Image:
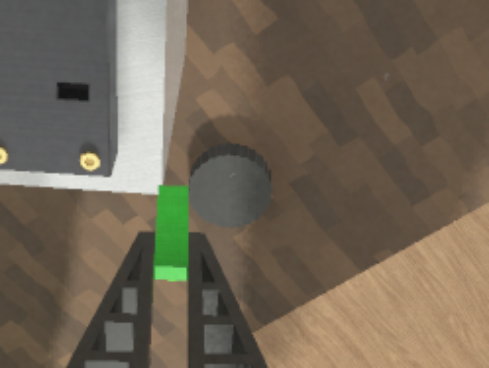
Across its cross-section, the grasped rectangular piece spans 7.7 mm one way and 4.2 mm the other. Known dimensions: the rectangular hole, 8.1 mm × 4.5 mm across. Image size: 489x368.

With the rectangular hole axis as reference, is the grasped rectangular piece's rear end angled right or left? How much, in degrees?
Right, 4 degrees
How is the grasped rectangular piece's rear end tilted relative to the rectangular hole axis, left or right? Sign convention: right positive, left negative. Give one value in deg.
4
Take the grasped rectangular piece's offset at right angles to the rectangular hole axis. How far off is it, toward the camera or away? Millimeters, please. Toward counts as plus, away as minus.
-13 mm
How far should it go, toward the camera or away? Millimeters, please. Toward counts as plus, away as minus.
+13 mm
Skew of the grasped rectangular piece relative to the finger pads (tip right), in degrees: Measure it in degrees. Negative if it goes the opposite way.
0
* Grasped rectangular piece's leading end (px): (173, 192)
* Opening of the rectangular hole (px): (72, 92)
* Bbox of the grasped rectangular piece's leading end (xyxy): [158, 184, 188, 199]
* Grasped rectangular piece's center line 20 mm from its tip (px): (171, 236)
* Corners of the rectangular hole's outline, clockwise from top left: (56, 82), (87, 84), (88, 101), (57, 99)
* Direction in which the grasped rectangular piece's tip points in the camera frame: [0.00, -0.59, 0.81]
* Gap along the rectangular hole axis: 13 mm
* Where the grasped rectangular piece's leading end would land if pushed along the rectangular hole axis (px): (176, 167)
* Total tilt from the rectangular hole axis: 4 degrees
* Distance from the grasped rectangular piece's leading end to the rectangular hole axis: 34 mm
